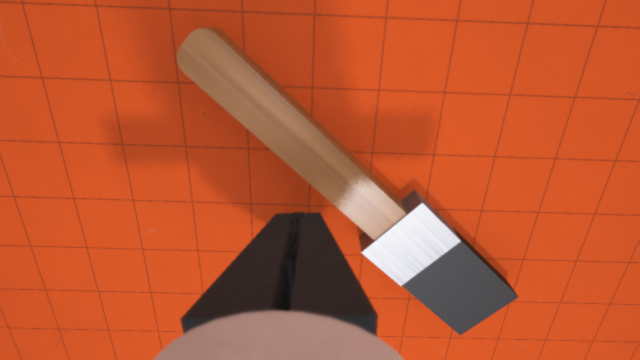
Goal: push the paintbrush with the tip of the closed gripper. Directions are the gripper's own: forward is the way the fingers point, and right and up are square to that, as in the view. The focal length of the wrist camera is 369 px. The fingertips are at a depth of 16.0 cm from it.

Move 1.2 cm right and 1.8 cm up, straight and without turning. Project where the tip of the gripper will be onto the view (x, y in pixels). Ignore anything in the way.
(325, 192)

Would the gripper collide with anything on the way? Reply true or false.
true
